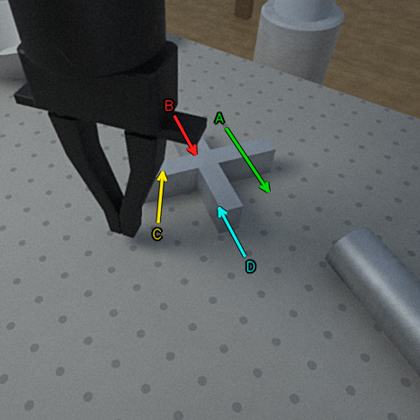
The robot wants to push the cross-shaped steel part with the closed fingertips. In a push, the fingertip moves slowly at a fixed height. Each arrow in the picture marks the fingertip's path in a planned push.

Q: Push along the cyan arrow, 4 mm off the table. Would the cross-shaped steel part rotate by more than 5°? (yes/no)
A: no
